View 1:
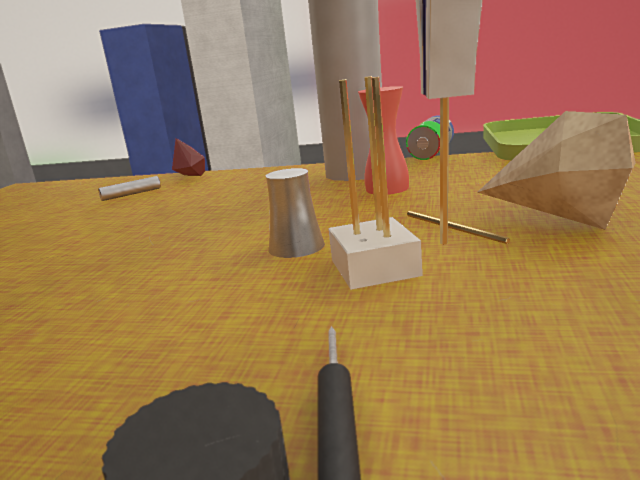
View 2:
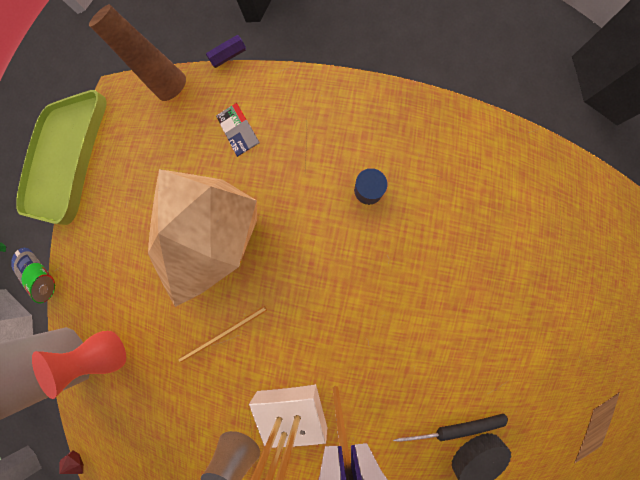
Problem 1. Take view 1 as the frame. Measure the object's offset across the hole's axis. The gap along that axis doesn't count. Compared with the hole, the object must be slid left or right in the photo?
Left
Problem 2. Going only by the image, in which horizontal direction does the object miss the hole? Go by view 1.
Rightward
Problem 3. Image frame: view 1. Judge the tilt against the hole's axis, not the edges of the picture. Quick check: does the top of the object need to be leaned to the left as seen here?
Yes.
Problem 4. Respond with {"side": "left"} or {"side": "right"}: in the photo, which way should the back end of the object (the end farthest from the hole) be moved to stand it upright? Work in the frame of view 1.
{"side": "left"}
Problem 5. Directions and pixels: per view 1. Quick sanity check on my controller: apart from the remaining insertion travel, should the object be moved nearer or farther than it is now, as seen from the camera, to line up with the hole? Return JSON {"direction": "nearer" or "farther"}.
{"direction": "farther"}
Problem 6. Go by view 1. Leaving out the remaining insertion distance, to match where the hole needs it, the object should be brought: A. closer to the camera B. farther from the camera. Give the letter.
B
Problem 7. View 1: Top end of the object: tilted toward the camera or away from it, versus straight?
Toward
